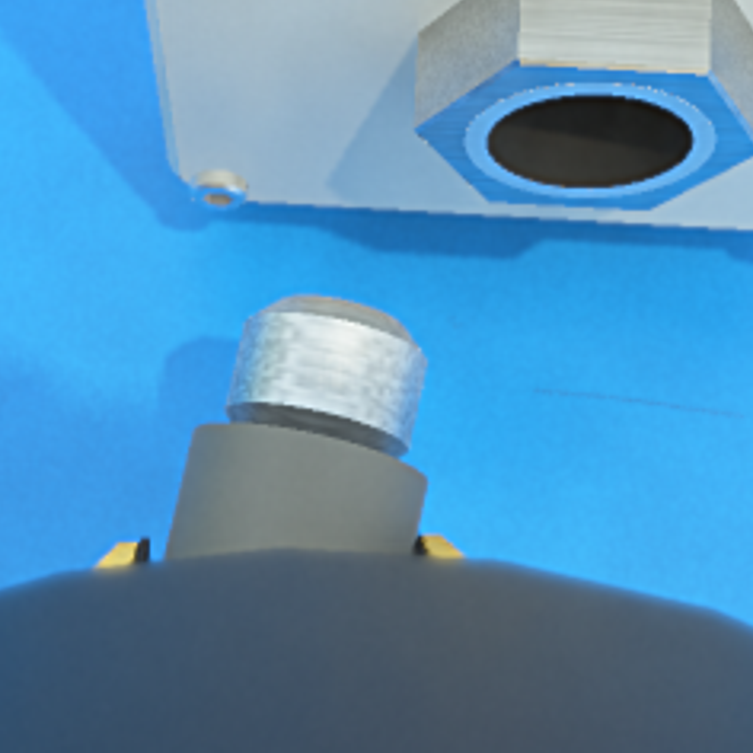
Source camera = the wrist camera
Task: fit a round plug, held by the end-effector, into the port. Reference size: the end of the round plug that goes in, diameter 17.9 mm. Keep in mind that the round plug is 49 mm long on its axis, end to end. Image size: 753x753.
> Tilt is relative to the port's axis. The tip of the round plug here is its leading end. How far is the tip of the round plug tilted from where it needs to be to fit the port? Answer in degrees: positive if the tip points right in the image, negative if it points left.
+9°
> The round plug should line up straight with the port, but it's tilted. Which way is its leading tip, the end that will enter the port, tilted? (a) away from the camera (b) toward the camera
b
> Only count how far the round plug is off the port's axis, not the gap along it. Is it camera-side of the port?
No.
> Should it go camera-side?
Yes.
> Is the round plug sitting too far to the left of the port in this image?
Yes
